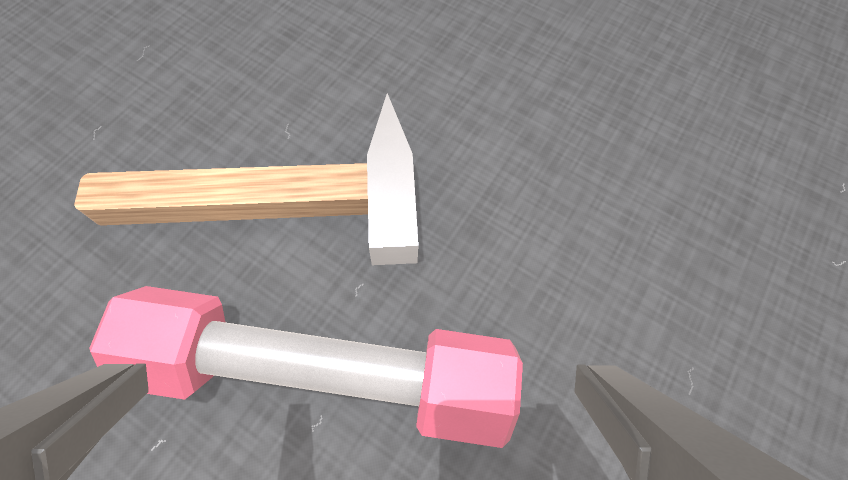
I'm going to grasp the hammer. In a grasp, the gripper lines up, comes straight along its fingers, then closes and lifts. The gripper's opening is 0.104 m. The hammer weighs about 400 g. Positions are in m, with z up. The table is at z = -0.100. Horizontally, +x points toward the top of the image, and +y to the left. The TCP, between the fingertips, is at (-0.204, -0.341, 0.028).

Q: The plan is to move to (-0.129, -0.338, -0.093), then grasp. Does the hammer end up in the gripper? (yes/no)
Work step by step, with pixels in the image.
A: Open fingertips: (284, 263) and (481, 265)
Their height above the table: 0.007 m
Way in: clear.
The fingers overlap it by 0.001 m from their tips.
They only catch its edge, so the first finger pushes it aside.
Answer: no

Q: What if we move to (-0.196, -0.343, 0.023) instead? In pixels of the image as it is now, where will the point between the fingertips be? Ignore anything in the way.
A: (374, 348)

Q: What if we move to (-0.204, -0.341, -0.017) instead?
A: (374, 396)

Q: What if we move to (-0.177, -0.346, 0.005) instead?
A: (392, 297)
